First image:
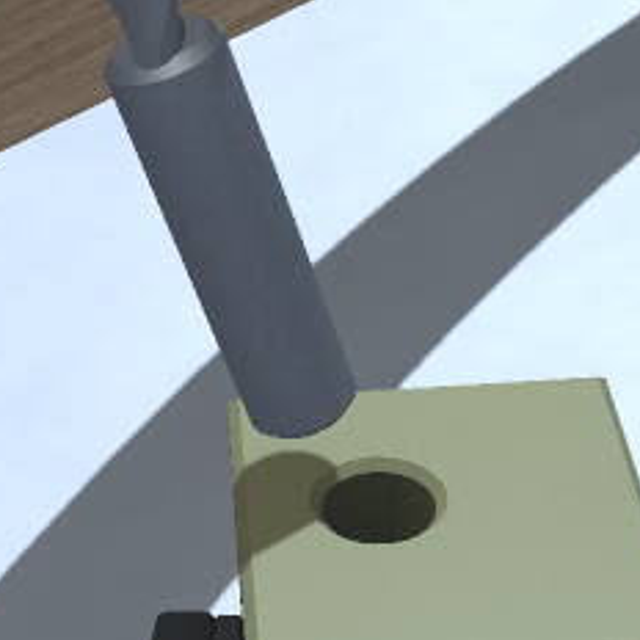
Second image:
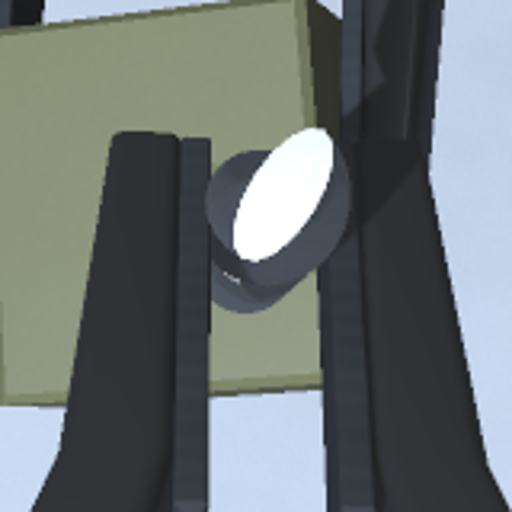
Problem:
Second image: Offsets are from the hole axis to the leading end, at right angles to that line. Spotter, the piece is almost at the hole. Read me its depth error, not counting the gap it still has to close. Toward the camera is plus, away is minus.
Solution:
+6 mm

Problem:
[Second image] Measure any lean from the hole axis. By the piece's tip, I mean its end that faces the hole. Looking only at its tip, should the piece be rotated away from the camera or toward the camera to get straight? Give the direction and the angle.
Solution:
Toward the camera, 16°

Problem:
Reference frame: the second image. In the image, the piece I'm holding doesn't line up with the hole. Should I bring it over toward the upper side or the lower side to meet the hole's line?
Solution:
upper
